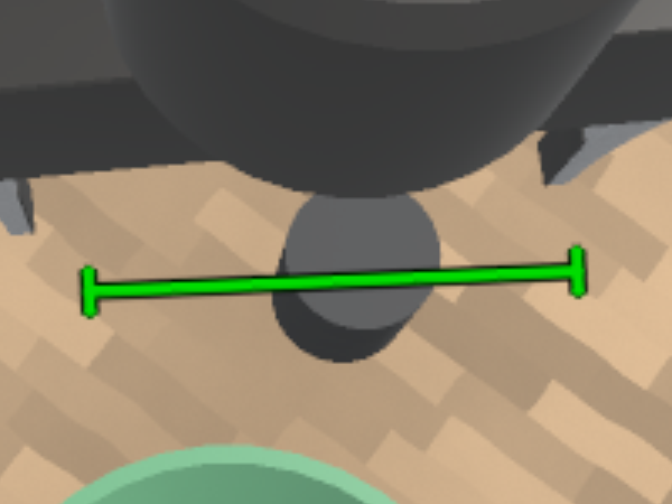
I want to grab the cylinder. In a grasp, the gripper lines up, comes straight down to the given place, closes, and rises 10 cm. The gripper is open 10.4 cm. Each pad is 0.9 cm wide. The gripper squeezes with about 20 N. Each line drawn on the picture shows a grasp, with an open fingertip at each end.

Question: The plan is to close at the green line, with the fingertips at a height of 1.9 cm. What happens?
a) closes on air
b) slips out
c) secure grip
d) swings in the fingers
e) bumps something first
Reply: c
